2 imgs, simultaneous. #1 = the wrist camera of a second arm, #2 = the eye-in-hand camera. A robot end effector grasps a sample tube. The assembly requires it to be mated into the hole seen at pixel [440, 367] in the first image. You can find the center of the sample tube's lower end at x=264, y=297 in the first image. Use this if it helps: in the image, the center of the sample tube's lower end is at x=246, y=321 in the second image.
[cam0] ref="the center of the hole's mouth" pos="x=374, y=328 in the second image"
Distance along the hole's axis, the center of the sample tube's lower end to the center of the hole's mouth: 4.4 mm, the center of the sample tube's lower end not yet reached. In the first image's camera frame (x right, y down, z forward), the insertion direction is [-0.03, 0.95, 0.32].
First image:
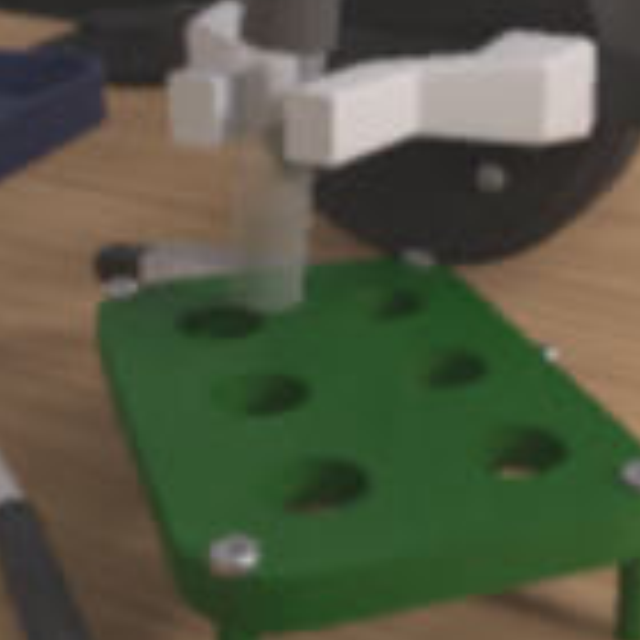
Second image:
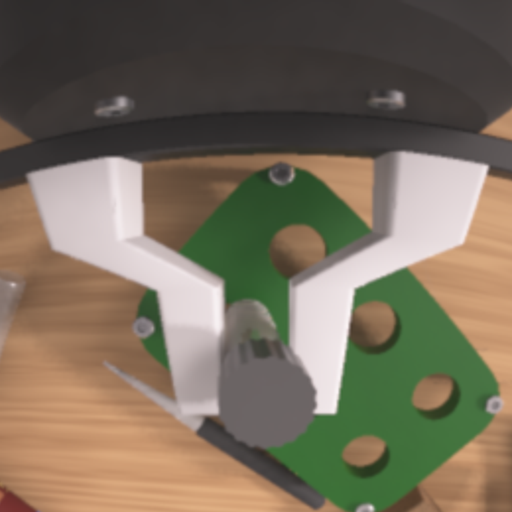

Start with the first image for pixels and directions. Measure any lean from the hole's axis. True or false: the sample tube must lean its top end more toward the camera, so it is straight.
False

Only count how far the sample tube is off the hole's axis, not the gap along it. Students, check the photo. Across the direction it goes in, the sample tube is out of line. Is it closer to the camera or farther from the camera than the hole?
Farther

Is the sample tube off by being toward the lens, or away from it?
Away from the lens, 18 mm.

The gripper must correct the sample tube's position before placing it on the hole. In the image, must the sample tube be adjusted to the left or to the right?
To the right
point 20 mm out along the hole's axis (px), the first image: x=443, y=242
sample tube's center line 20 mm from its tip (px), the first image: x=274, y=181
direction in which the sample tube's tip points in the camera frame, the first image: [-0.14, 0.92, 0.36]
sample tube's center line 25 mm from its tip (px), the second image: x=253, y=349
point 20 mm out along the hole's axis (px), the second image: x=392, y=351
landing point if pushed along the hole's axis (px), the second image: x=247, y=317
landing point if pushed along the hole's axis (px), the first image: x=265, y=322

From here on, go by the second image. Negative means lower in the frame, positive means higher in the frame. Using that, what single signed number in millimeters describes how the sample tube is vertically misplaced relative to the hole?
+2 mm

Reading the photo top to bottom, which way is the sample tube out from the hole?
Toward the top
